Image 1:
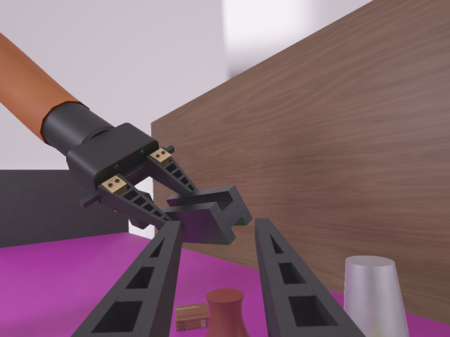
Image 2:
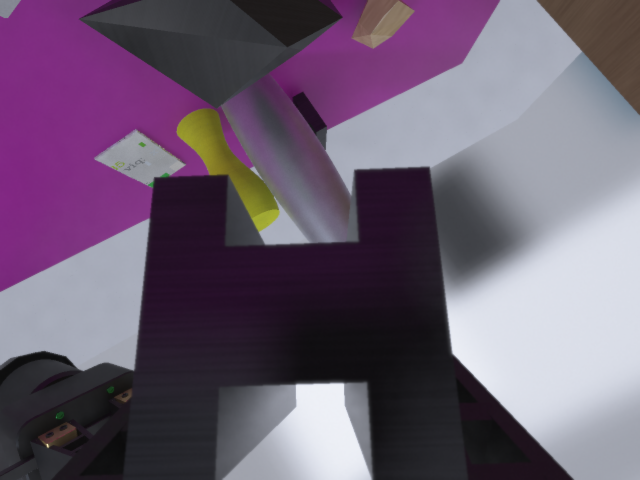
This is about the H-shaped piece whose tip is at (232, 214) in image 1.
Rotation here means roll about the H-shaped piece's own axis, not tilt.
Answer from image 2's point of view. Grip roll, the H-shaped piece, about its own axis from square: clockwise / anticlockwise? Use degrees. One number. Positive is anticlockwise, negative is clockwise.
0
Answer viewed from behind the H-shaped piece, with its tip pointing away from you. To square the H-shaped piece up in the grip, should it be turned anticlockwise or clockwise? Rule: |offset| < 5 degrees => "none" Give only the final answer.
none
